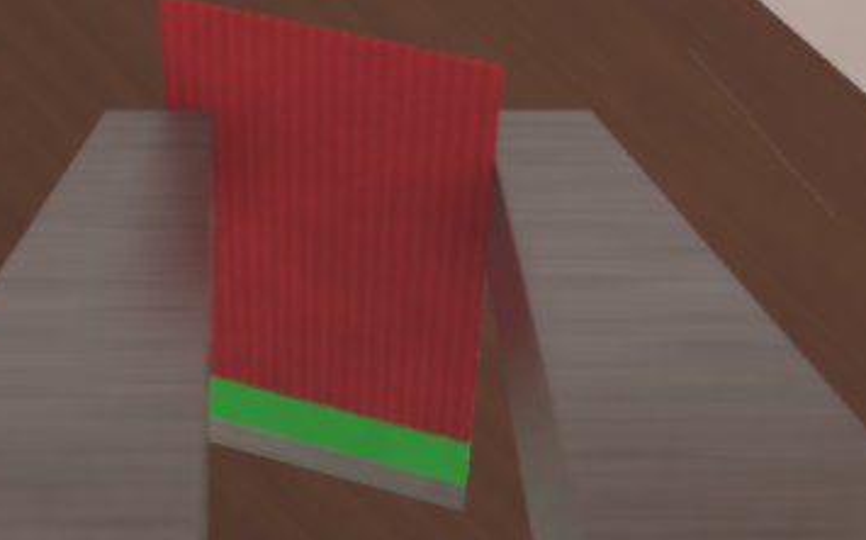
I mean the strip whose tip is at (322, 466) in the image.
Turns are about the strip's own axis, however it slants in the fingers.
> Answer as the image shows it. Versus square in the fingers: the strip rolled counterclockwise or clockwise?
Clockwise
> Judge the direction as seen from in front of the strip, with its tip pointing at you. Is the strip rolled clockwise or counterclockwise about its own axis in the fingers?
Counterclockwise
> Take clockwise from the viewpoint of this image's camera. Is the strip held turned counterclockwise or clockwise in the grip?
Clockwise
